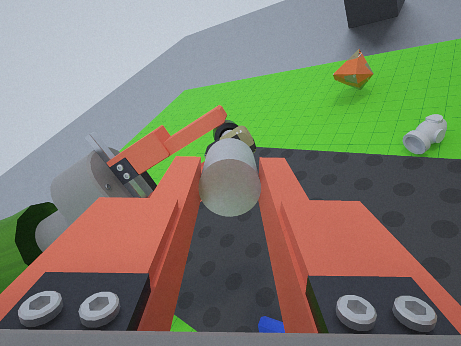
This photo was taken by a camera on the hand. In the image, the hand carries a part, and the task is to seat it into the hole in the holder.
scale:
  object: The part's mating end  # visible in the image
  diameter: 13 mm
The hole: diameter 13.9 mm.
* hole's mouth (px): (229, 137)
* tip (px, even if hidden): (230, 139)
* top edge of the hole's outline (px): (229, 127)
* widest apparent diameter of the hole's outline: 20 px
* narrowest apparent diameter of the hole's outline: 19 px
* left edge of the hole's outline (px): (219, 137)
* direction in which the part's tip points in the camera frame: [0.00, -0.35, 0.94]
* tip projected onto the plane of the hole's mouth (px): (229, 137)
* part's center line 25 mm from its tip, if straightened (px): (234, 145)
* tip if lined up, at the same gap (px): (230, 139)
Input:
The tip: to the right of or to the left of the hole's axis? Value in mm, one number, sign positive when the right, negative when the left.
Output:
0.1
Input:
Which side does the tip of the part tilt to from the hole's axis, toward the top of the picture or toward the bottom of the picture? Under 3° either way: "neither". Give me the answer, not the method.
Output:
up
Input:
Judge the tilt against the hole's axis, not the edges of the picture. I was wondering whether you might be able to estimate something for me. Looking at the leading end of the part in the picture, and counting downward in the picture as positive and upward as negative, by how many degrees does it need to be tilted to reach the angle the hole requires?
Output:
+5°
